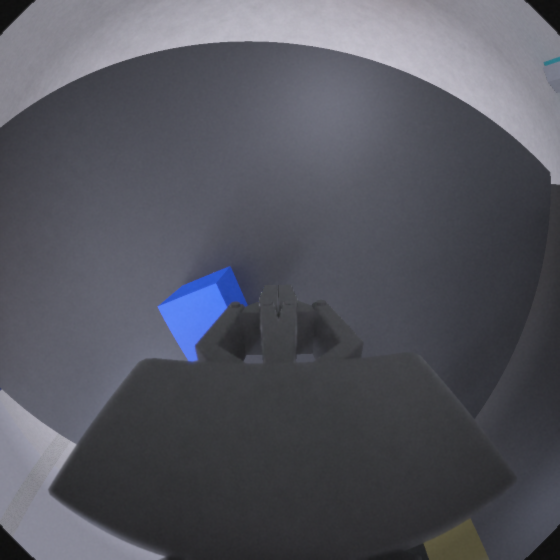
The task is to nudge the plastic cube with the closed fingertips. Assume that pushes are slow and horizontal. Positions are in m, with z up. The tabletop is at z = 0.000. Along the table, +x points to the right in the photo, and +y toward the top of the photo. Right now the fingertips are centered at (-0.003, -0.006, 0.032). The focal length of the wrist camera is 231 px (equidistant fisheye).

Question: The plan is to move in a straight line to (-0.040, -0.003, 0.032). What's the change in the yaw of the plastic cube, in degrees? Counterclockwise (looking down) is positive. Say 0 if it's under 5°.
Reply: 8
